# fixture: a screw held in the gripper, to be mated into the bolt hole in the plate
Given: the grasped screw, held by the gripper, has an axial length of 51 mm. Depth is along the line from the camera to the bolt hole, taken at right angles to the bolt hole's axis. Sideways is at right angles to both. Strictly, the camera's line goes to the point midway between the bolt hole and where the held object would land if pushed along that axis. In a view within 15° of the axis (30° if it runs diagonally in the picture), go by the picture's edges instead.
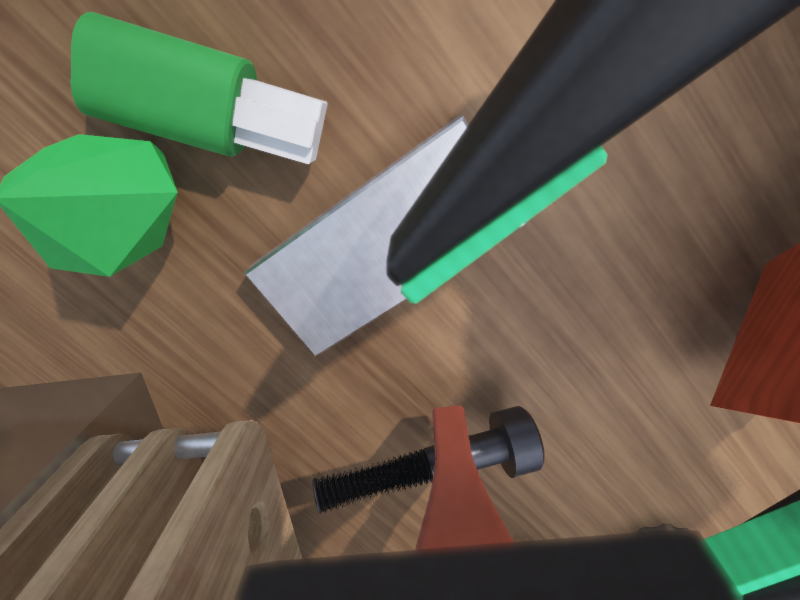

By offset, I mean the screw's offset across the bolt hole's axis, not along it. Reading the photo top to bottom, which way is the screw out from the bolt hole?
Toward the top

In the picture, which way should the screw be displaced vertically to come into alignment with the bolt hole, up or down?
Down

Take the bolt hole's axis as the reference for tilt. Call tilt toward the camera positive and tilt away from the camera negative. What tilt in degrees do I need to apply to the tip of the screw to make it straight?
-9°

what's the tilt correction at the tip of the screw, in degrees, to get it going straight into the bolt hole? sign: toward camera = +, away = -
-9°

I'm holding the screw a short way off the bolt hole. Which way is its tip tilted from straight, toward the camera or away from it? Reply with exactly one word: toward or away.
toward

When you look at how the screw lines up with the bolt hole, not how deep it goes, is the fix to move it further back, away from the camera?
No

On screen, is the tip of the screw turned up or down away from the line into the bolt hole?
down

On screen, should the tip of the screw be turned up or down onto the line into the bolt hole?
up

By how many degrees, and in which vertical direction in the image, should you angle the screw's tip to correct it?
10° up
